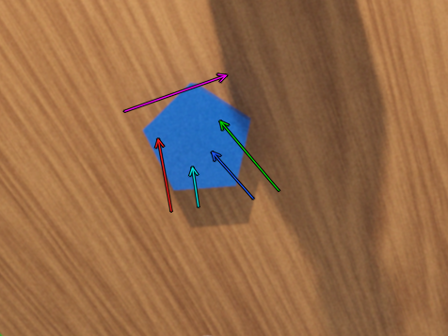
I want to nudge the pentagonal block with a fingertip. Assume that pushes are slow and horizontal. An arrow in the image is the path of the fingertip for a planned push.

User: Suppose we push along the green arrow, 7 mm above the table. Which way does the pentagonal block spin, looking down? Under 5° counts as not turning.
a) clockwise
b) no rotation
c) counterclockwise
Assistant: c
